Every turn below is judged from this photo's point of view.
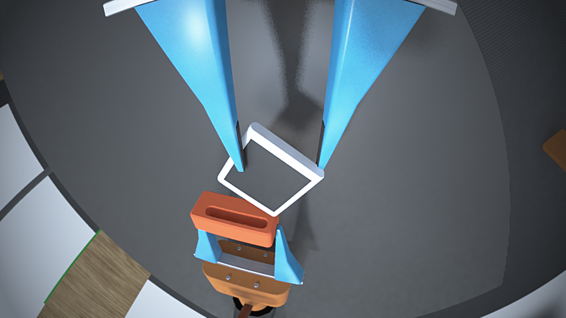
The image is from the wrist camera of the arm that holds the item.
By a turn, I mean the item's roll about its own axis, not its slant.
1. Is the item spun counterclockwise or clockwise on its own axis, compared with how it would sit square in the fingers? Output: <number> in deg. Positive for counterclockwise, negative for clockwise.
-19
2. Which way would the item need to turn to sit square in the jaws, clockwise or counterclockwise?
counterclockwise
